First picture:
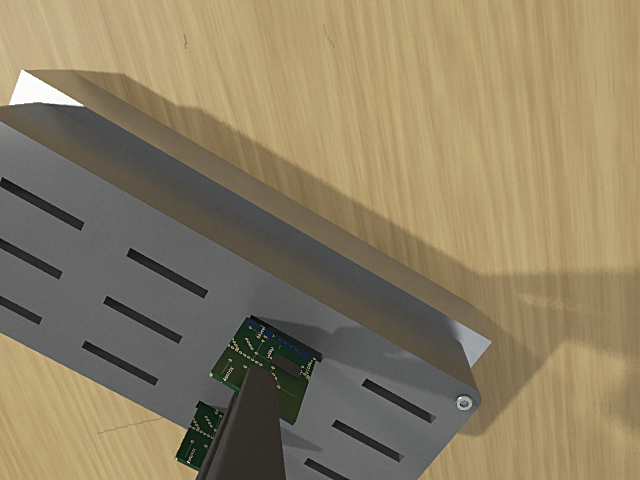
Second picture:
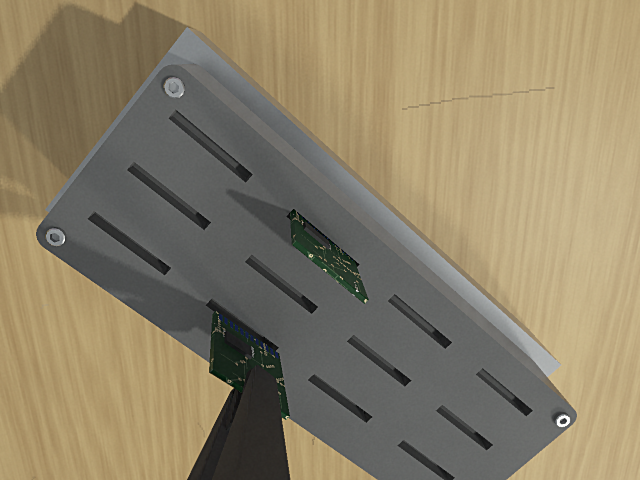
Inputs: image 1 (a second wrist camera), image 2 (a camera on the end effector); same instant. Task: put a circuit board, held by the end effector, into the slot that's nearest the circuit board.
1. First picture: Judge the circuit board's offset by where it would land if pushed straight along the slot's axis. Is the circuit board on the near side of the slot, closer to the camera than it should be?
Yes
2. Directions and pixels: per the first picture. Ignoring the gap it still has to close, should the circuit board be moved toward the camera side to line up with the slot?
No
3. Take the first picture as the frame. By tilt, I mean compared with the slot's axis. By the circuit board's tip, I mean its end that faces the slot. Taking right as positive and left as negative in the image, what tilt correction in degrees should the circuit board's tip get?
-5°
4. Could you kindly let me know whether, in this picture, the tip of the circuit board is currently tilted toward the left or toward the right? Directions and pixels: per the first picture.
The tip is tilted toward the right.
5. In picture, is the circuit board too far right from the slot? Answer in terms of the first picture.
No
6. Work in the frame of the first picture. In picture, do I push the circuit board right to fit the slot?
Yes
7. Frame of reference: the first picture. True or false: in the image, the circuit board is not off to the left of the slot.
False
